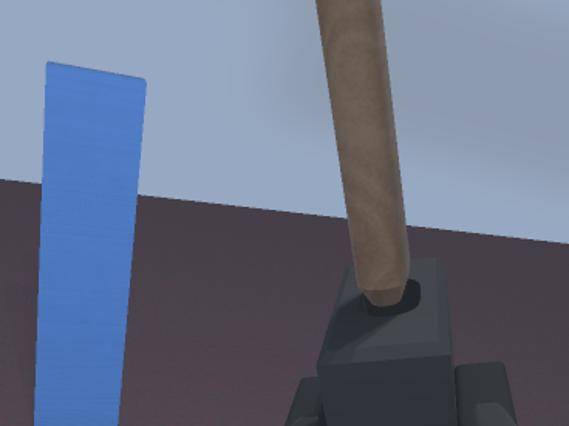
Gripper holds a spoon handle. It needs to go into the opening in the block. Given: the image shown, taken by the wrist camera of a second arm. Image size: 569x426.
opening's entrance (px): x=390, y=296
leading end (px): x=387, y=295
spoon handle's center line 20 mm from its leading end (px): x=372, y=176
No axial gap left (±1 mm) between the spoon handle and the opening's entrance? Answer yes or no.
yes
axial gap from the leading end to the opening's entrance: 0.5 mm
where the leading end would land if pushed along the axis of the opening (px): x=387, y=298
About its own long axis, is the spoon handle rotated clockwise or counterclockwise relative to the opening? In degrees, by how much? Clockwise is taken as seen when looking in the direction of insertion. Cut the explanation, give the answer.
3 degrees clockwise
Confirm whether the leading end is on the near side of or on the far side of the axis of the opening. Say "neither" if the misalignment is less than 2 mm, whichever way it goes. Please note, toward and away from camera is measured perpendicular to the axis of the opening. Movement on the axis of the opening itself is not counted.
neither
